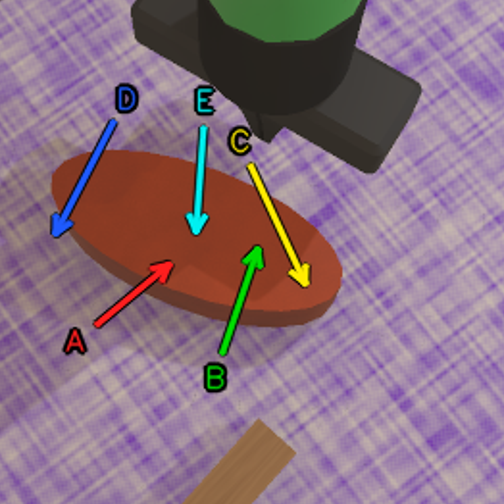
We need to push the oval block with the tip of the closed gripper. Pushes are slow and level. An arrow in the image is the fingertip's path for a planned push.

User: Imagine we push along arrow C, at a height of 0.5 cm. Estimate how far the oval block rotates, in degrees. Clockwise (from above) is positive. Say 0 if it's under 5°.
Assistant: 20
